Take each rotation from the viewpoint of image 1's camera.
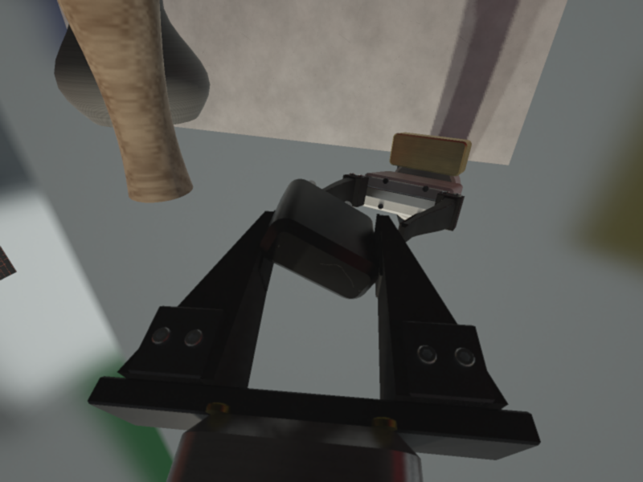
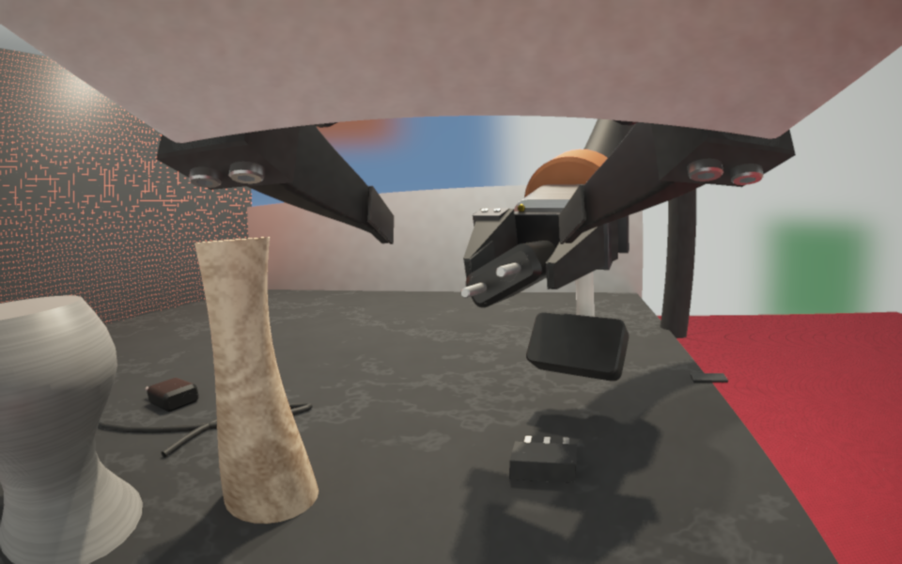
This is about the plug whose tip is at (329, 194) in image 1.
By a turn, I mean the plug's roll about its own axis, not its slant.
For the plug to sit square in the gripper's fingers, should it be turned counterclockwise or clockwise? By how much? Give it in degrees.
31 degrees counterclockwise
